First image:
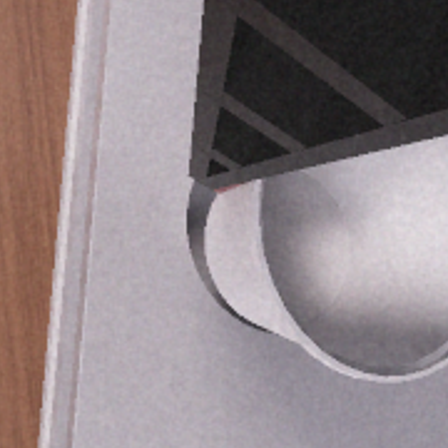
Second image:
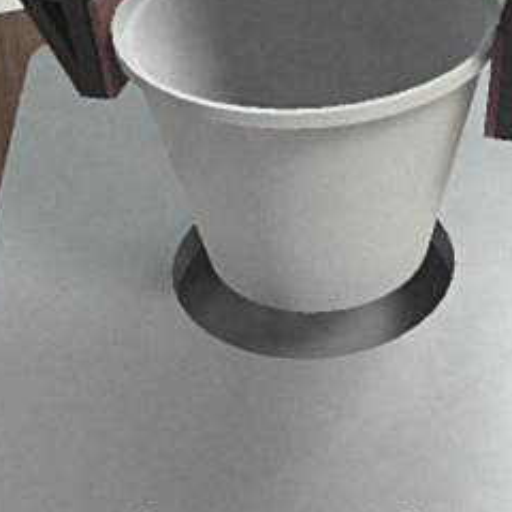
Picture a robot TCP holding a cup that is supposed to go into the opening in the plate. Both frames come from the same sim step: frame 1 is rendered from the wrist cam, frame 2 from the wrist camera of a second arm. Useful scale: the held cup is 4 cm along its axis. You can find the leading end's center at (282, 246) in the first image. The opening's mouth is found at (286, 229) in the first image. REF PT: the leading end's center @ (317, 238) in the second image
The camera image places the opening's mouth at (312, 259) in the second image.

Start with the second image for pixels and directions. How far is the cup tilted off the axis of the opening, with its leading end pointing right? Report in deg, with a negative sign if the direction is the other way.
0
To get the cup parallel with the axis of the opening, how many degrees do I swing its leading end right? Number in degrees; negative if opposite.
0
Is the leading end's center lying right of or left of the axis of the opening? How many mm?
1 mm right
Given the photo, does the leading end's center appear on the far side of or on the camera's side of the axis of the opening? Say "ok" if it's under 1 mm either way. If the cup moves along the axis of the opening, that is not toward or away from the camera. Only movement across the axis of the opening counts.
far side
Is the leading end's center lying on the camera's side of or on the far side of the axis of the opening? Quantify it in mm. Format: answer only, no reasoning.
4 mm to the far side
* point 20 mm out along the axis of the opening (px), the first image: (336, 217)
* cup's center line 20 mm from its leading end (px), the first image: (332, 236)
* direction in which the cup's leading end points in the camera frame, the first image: [-0.54, 0.00, 0.84]
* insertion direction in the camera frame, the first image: [-0.54, 0.00, 0.84]
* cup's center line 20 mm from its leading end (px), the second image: (312, 132)
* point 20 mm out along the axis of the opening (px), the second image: (306, 155)
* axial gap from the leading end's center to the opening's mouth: 1 mm
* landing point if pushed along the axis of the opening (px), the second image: (317, 243)
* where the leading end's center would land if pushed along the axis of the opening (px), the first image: (280, 246)
